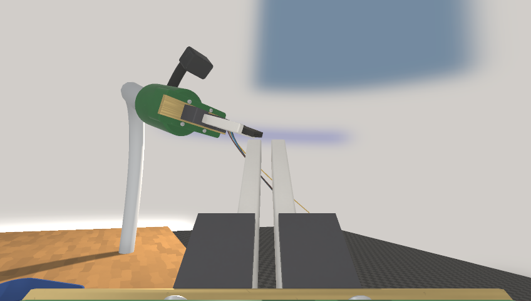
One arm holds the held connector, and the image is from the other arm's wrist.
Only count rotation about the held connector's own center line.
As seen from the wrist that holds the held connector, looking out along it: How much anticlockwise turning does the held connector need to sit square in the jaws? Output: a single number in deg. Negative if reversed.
+9.7

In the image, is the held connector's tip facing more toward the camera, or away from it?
Toward
